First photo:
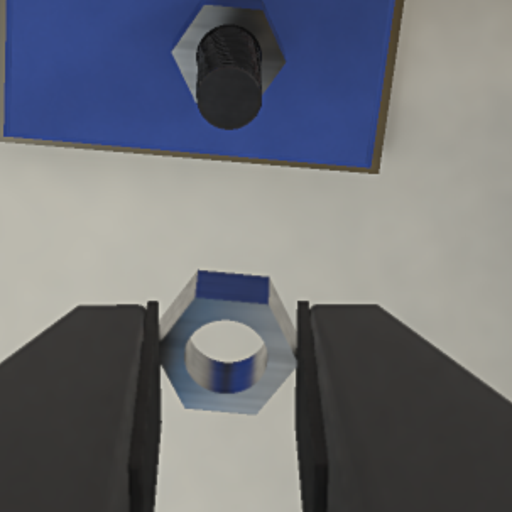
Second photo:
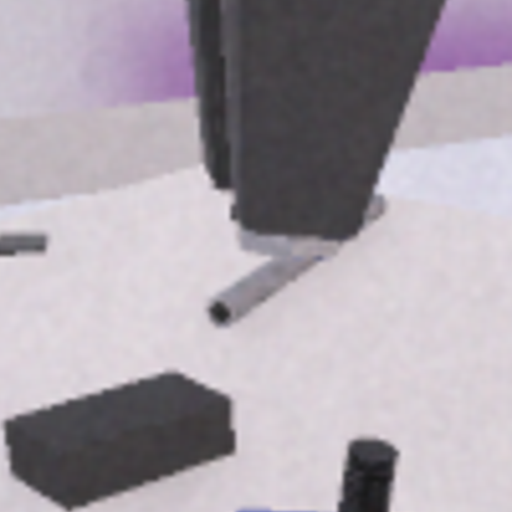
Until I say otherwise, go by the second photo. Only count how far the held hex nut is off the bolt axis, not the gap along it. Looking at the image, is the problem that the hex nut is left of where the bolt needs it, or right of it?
It's left of it.
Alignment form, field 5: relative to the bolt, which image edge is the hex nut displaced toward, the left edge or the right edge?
Left edge
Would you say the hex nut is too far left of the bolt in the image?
Yes
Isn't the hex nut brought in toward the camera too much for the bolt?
Yes
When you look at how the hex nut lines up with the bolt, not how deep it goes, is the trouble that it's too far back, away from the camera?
No
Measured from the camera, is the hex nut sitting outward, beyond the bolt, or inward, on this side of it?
Inward
